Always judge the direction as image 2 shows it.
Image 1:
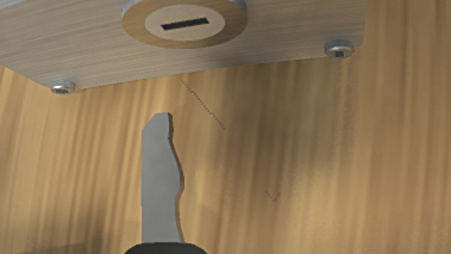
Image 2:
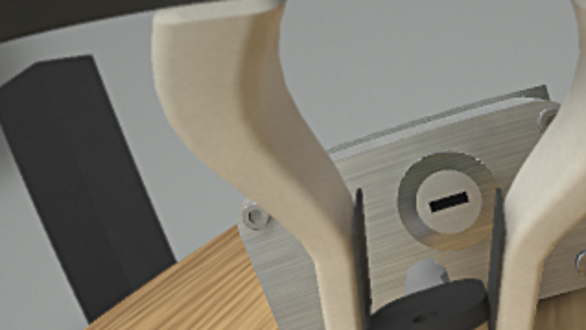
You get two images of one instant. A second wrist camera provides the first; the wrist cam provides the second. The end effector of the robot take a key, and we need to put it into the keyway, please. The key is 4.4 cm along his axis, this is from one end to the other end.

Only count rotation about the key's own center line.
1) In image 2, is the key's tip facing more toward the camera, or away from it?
away

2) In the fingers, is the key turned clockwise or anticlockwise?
anticlockwise
